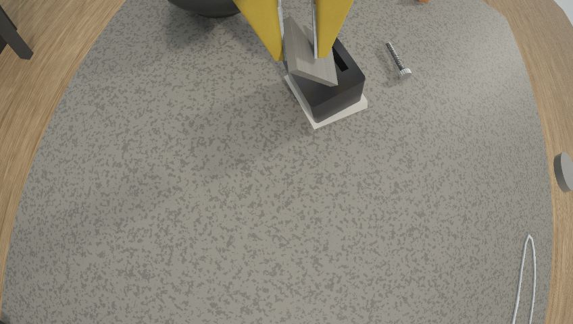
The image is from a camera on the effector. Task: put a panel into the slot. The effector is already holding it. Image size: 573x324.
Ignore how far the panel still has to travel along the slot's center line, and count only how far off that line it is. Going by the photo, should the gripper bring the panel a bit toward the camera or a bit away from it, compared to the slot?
A bit away from the camera, 13.1 mm.

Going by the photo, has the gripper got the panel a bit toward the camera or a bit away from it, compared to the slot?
A bit toward the camera, 13.1 mm.

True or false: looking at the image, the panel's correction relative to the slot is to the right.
True

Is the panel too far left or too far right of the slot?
left

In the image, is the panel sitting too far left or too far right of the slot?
Left

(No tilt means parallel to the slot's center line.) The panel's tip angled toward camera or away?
away

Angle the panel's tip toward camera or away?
toward

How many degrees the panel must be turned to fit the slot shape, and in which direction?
24.3° counterclockwise

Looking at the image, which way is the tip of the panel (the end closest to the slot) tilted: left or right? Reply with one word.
right
